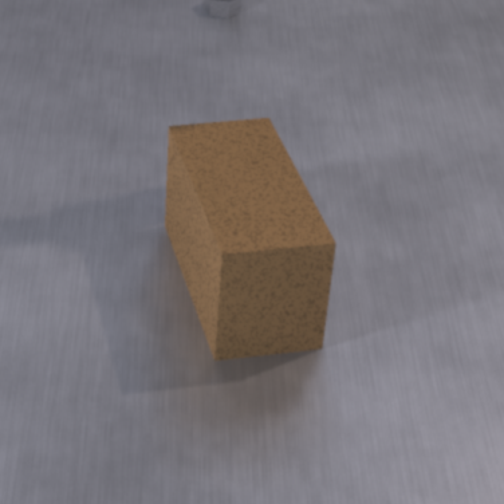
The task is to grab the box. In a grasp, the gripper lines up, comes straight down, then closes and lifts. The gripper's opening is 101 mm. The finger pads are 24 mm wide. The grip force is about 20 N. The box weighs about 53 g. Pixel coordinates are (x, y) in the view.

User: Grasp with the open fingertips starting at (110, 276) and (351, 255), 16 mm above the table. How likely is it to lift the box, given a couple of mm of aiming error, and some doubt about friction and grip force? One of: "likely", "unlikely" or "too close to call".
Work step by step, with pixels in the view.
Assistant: Way in: clear.
The fingers overlap it by 35 mm from their tips.
Width at the pads: 44 mm
Once gripped, the pads press on it head-on.
Weight: about 53 g
Center of mass: (243, 233), 9 mm horizontally from the middle of where it's gripped
The pads can hold that.
Answer: likely
